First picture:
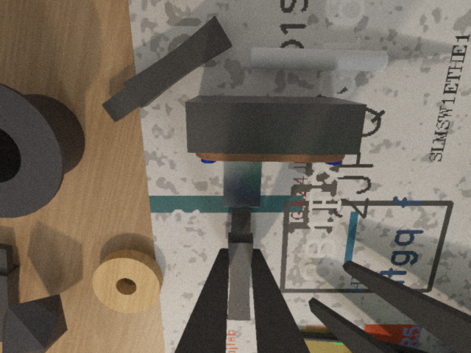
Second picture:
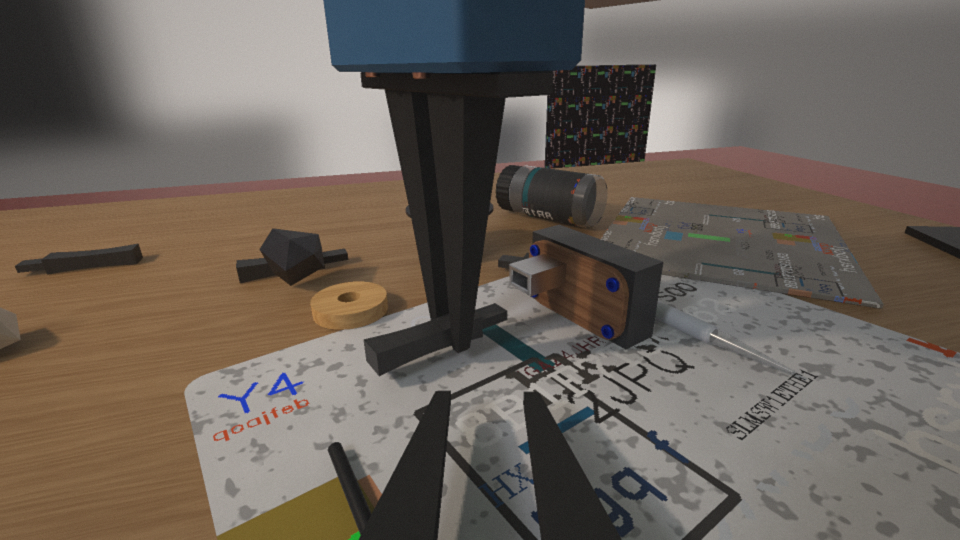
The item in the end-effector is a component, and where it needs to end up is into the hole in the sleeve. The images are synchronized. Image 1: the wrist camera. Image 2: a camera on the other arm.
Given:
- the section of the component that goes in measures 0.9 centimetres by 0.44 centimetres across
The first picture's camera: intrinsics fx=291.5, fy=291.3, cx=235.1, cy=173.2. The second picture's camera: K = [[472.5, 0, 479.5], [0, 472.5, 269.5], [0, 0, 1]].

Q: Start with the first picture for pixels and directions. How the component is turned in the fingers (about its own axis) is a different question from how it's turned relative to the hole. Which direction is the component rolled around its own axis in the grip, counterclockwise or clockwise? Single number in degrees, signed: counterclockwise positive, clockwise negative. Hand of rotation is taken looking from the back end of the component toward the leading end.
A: 0

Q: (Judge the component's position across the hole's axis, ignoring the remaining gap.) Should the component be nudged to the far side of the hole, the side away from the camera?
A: No

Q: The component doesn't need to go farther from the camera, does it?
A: No, it doesn't.

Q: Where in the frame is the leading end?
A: [241, 210]

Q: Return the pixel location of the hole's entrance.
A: [241, 202]

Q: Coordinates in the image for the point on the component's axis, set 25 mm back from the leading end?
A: [240, 256]

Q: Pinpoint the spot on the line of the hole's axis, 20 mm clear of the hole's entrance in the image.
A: [240, 244]

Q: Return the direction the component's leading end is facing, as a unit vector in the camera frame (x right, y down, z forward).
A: [0.01, -0.95, -0.32]

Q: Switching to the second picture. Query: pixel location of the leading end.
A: [501, 311]

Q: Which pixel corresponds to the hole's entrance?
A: [519, 280]

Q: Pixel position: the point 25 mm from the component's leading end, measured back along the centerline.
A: [452, 328]

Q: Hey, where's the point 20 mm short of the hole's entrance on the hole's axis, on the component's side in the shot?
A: [481, 292]

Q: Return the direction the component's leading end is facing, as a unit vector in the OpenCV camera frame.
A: [0.82, -0.24, 0.52]

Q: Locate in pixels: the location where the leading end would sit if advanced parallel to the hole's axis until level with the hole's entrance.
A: [519, 305]

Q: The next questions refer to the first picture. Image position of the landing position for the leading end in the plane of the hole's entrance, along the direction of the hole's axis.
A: [241, 191]
